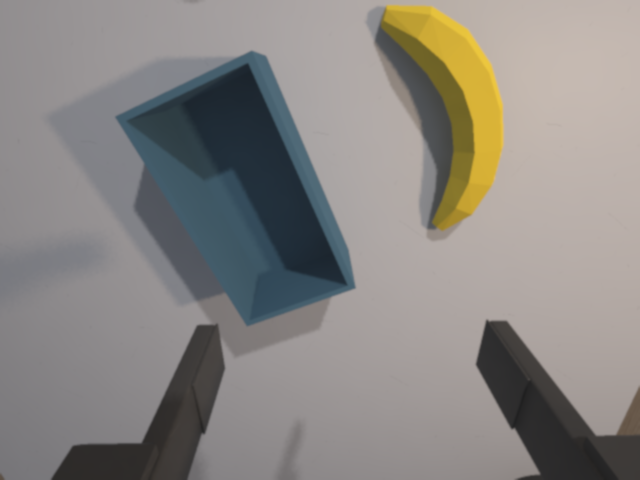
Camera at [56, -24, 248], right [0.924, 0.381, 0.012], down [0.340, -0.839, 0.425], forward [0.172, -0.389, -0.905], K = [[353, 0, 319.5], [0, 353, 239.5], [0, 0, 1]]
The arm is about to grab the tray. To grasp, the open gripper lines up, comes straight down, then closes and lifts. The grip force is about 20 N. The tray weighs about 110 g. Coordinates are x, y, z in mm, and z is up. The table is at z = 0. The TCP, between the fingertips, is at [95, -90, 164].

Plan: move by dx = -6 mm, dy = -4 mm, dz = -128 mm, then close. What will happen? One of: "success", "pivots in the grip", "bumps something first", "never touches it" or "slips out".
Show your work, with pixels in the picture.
Open fingertips: [259, 207] and [383, 206]
Their height above the table: 37 mm
Way in: clear.
The fingers overlap it by 19 mm from their tips.
Width at the pads: 11 mm
Once gripped, the pads press on it head-on.
Weight: about 110 g
Center of mass: [257, 194], 42 mm horizontally from the middle of where it's gripped
The pads can hold that.
Answer: success

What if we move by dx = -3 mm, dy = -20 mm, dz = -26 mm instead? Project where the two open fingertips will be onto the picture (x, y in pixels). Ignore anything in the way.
[217, 335] and [418, 332]

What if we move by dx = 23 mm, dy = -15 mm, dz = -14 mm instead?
[279, 367] and [493, 364]

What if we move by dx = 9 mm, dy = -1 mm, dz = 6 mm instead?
[245, 370] and [511, 366]

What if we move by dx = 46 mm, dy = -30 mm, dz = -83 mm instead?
[320, 306] and [457, 304]

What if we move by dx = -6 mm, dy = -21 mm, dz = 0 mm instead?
[186, 387] and [430, 384]

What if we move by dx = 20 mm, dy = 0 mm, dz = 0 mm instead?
[284, 365] and [534, 361]

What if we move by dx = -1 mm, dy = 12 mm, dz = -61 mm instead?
[259, 230] and [436, 228]
